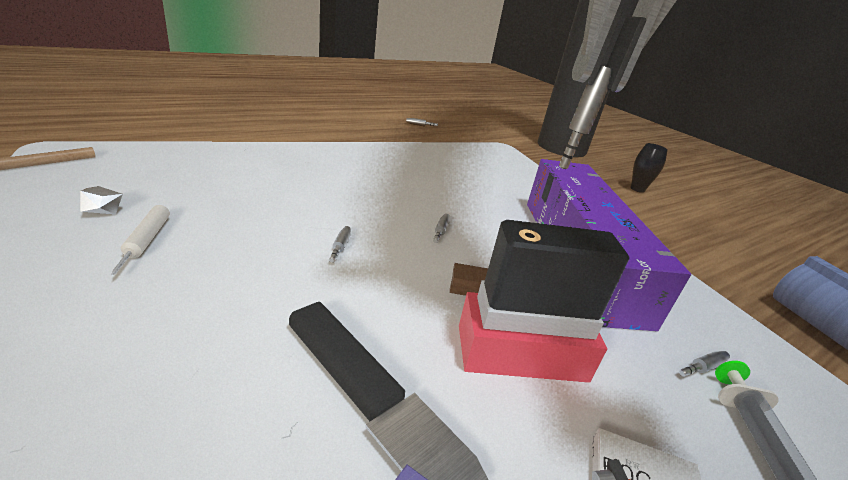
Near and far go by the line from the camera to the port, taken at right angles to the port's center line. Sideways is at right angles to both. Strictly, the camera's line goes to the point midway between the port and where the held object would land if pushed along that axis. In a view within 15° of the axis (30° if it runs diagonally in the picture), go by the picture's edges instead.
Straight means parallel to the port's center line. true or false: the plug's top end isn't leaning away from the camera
false

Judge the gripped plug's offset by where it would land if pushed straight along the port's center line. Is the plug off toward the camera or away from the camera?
away from the camera

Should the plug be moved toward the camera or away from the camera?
toward the camera

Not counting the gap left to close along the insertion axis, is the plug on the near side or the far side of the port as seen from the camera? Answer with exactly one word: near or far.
far

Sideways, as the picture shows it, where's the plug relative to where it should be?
Too far right

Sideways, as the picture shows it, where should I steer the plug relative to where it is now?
Further left

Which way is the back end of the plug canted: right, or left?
It's canted right.
